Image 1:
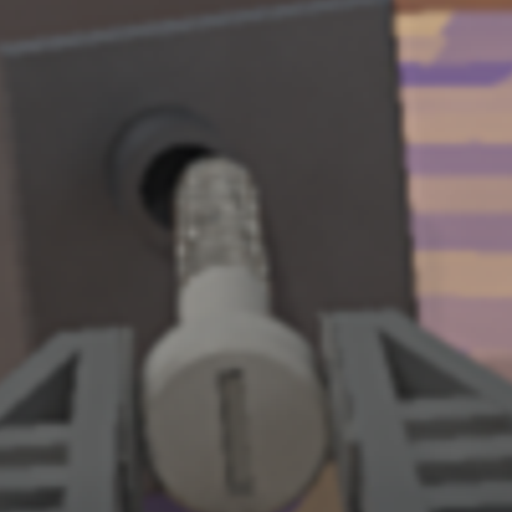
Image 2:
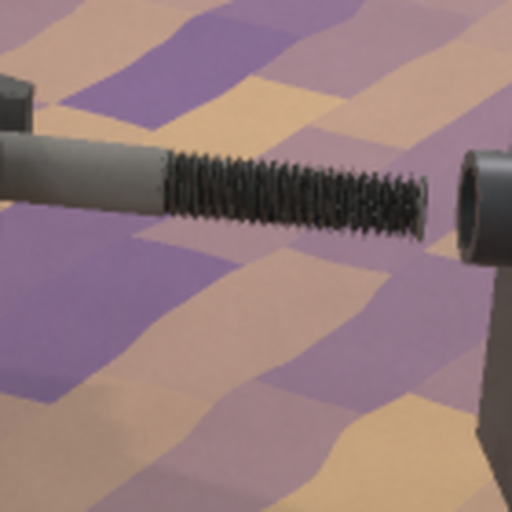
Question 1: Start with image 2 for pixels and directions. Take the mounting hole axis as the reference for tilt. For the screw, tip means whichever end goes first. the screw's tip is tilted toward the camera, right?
yes

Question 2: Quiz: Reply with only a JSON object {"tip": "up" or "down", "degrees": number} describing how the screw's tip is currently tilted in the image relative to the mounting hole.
{"tip": "down", "degrees": 3}

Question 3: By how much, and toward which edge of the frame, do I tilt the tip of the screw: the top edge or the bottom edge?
3° toward the top edge

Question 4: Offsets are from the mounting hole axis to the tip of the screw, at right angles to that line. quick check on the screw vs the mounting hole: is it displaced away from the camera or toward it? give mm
toward the camera, 1 mm
